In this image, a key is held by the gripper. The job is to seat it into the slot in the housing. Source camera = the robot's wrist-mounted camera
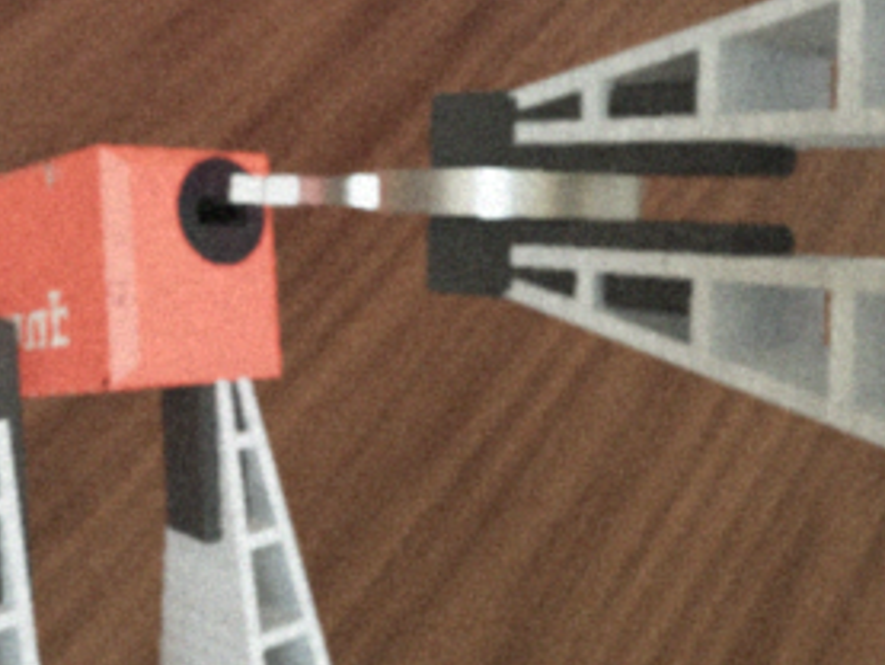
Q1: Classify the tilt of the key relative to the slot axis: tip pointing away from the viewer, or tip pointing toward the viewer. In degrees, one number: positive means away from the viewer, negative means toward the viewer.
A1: 2

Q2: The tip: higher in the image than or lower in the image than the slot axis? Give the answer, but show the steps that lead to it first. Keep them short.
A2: Tip at (238,189), slot at (221,211)
Gap along the axis ≈ 3.1 mm
Pushed straight in, it lands at (220,193)
Its miss has a component of 17.6 px toward the top of the picture
Scale that way ≈ 9.16 px/mm
Offset = 17.6 / 9.16 = 1.9 mm
=> higher

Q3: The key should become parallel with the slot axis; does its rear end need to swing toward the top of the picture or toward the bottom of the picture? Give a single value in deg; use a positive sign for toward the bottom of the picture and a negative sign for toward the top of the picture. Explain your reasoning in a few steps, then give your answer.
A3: Tip at (238,189)
50 mm back along its center line: (600,196)
If it were straight, that would be at (600,103)
The difference has a component of 90.1 px toward the bottom of the picture
At about 11.97 px/mm, that's 90.1 / 11.97 = 7.5 mm
Its rear end leans asin(7.5 / 50) = 9° that way, so its tip points toward the top of the picture
=> -9

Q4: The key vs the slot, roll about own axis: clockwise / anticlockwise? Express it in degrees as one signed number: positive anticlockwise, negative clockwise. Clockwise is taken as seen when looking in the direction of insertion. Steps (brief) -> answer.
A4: Across its tip, its midline runs from (237,201) to (238,177)
Matched to the slot, that would run from (237,201) to (238,177)
So it's rolled about 0°
=> 0
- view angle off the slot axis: 38°
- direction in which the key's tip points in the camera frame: [-0.66, -0.02, 0.75]
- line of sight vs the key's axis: 37°
